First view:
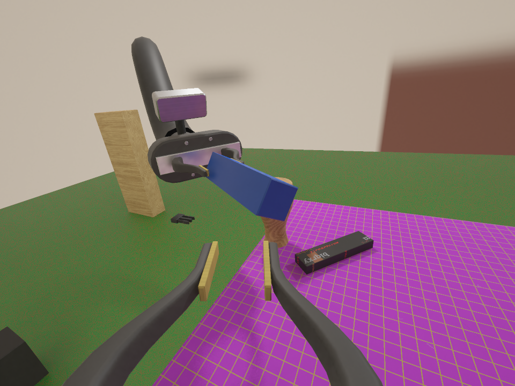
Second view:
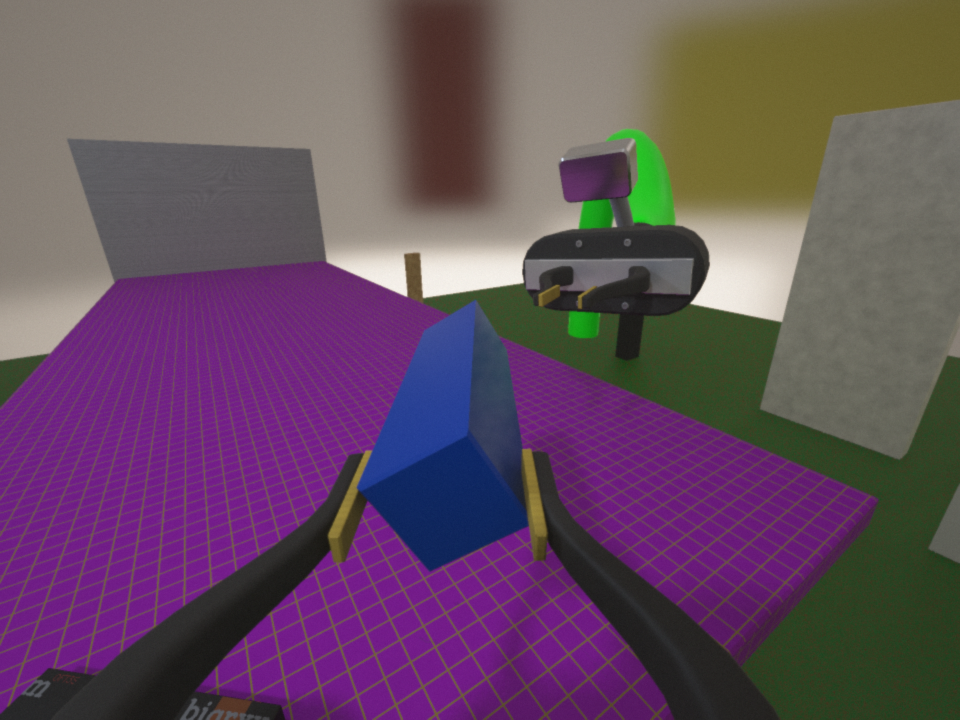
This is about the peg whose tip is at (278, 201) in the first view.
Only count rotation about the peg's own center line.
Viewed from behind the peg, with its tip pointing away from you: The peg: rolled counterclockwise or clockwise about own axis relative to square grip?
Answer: counterclockwise
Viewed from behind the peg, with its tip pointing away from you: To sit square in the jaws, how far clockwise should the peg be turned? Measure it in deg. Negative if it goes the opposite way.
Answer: +30
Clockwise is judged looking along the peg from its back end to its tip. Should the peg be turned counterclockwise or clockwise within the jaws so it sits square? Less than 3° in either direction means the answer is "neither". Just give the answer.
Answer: clockwise
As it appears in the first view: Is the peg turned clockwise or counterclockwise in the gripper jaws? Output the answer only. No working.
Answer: clockwise
